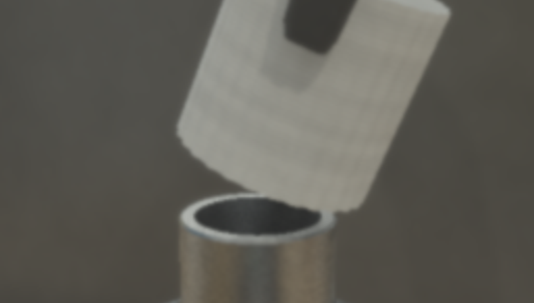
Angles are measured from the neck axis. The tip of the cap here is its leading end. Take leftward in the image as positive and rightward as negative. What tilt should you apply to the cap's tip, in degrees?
-21°

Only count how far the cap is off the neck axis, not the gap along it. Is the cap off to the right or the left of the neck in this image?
The right

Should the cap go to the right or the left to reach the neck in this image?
The left

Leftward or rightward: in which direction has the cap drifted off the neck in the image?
Rightward

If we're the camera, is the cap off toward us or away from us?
away from us

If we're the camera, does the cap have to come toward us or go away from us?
toward us

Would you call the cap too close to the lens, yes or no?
No

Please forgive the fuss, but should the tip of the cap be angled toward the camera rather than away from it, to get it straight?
Yes

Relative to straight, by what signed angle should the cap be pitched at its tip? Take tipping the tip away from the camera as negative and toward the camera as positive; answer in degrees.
+5°

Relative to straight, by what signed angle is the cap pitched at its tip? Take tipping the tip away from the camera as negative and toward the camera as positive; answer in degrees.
-5°
